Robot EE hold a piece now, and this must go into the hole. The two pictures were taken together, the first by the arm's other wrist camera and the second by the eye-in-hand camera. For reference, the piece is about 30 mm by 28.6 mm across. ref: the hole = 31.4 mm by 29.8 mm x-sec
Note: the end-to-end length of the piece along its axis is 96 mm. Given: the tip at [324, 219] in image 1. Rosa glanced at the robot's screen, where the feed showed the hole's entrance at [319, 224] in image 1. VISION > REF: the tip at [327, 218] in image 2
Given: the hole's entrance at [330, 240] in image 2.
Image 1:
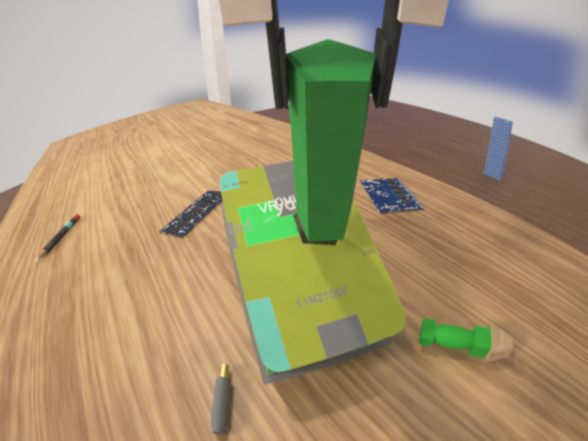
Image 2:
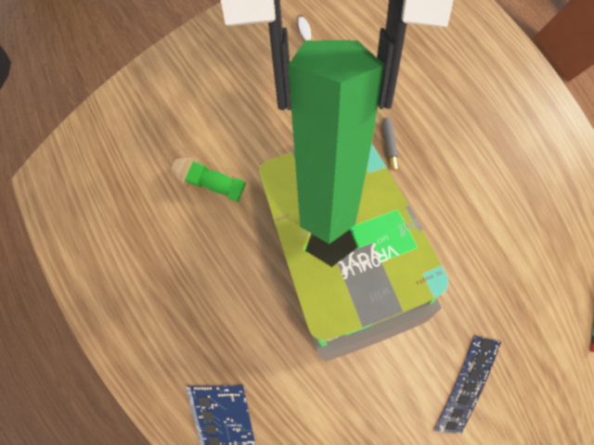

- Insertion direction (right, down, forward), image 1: [-0.08, 0.55, 0.83]
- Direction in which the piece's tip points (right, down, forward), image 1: [0.05, 0.52, 0.85]
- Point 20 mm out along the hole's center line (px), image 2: [327, 223]
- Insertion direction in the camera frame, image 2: [0.17, 0.49, 0.86]
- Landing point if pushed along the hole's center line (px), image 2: [329, 230]
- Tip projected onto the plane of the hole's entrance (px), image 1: [320, 233]
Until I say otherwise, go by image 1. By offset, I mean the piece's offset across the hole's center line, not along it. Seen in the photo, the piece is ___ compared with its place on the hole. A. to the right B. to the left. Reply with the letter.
A
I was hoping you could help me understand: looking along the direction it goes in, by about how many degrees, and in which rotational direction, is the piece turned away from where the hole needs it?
1.8° counterclockwise
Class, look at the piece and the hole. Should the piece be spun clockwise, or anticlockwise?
clockwise
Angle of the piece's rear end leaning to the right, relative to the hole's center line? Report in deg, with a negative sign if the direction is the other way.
-6.3
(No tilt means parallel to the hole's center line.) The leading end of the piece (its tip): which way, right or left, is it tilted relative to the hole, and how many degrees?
Right, 6.3°
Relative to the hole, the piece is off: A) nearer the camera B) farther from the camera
A
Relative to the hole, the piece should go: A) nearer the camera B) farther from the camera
B
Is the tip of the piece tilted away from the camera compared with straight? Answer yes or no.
yes
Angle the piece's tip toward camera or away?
toward
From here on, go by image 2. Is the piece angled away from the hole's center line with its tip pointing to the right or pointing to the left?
Left
